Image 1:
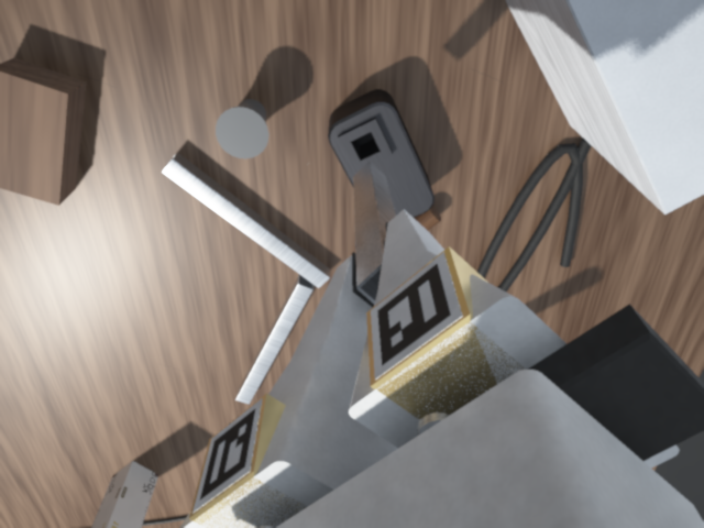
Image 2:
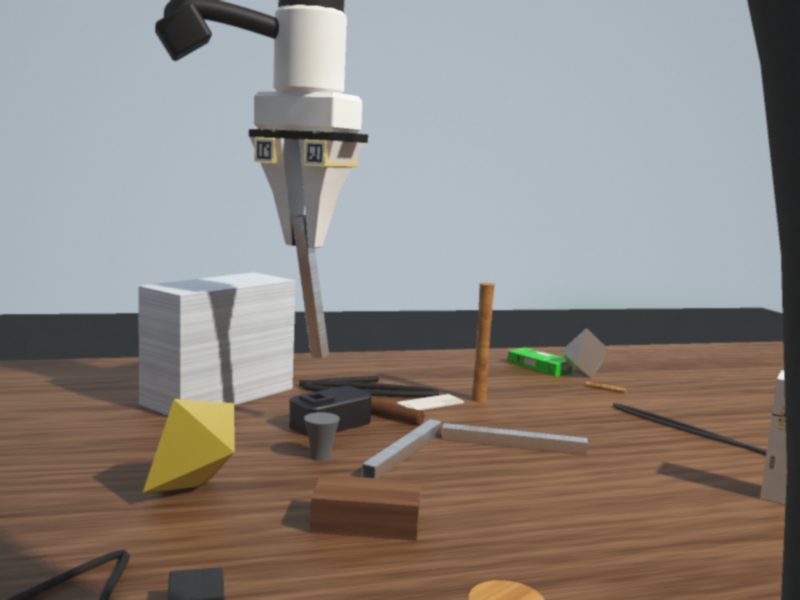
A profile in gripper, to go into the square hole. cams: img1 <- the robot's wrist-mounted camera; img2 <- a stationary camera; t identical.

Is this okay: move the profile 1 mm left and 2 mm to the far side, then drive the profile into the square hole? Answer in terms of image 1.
No. That move goes the wrong way. Swing the profile's rear end 10° to the far side, pivoting on its tip. Turn it 19° clockwise, as seen from its rear end. Shift the profile 1 mm left and 2 mm to the near side. Then push it straight in.

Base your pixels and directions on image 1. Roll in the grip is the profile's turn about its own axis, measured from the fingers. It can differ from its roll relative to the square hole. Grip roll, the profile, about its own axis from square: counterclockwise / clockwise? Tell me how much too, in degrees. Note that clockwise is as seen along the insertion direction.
0°
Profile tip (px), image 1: (369, 177)
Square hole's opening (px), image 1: (365, 146)
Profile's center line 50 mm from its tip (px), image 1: (374, 214)
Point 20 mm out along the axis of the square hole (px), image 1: (367, 163)
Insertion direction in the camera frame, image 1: [0.00, -0.55, 0.84]
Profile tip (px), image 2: (320, 356)
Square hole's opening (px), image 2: (316, 396)
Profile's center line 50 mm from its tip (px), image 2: (311, 291)
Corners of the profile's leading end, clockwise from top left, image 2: (310, 358), (318, 353), (329, 354), (322, 358)
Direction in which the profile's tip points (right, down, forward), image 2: [0.11, 0.97, 0.23]
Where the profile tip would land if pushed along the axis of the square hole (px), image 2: (318, 396)
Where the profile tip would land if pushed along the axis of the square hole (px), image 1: (367, 150)
